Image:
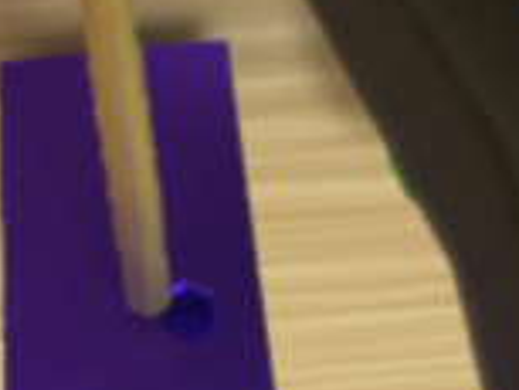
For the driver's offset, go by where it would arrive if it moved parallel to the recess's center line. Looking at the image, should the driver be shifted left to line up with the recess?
No
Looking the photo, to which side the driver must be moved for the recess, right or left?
Right
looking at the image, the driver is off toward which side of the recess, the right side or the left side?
the left side
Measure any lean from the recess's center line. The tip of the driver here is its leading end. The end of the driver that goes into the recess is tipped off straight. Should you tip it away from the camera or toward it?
away
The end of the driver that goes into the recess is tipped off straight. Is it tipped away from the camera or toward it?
toward
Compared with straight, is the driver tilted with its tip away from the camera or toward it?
It's tilted with its tip toward the camera.
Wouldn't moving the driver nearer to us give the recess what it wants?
Yes
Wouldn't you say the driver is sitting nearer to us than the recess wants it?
No
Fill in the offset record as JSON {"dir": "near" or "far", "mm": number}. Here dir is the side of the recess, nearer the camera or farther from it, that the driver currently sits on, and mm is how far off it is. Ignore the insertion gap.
{"dir": "far", "mm": 1.4}
